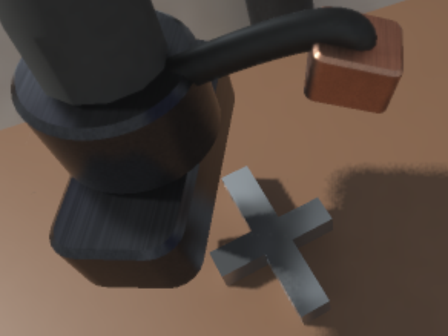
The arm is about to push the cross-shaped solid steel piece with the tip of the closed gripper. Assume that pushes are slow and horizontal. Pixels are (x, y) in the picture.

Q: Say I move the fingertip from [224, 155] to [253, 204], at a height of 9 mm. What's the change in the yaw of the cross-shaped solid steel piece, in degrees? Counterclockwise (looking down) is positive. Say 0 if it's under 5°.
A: 0

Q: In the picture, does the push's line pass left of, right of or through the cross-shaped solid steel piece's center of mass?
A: Through it

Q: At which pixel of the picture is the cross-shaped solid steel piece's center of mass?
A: [273, 240]

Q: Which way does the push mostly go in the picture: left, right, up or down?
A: down
